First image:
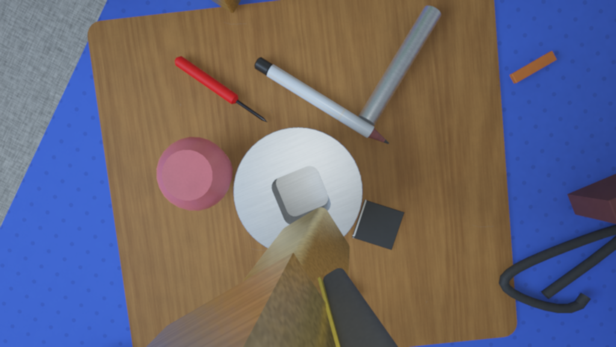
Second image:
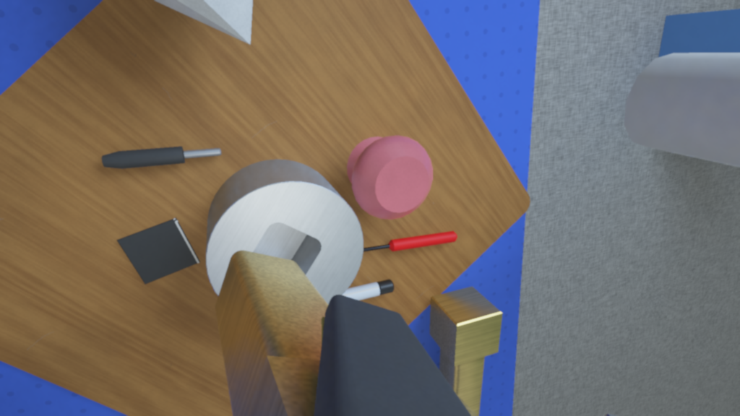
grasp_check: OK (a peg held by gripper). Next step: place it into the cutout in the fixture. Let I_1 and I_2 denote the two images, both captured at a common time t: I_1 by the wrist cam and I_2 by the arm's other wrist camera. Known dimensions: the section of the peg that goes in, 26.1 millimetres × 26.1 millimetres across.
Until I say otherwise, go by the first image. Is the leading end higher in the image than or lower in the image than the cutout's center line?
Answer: Lower
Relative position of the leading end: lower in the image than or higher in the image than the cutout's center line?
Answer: Lower
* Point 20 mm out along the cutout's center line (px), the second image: [291, 276]
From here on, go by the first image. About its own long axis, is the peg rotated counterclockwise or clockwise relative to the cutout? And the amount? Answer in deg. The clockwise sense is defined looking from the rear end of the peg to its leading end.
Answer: Counterclockwise, 10 degrees
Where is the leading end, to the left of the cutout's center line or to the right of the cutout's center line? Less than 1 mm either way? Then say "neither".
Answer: Right
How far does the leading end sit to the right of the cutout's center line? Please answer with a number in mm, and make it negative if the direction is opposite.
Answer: +7.7
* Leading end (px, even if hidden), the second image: [257, 286]
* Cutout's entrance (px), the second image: [284, 256]
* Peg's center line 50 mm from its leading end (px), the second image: [288, 357]
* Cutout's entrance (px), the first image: [301, 195]
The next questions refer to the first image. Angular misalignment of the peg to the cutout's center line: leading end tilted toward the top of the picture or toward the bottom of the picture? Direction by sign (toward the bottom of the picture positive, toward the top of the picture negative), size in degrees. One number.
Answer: -3
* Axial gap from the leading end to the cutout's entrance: 38.9 mm
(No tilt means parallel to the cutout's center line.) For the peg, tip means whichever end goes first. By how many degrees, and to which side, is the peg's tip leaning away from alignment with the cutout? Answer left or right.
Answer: 8 degrees, right
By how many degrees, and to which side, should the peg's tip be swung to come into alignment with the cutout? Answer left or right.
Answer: 8 degrees, left
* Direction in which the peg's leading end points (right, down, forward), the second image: [-0.42, -0.21, 0.88]
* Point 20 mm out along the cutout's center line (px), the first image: [300, 200]
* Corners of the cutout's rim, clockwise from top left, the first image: [268, 181], [314, 162], [333, 209], [287, 227]
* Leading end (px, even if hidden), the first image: [315, 240]
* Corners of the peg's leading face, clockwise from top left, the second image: [235, 250], [296, 263], [277, 319], [216, 310]
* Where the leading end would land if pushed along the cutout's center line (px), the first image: [314, 223]
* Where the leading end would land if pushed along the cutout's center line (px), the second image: [249, 243]
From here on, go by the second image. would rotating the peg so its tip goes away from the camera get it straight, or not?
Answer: no
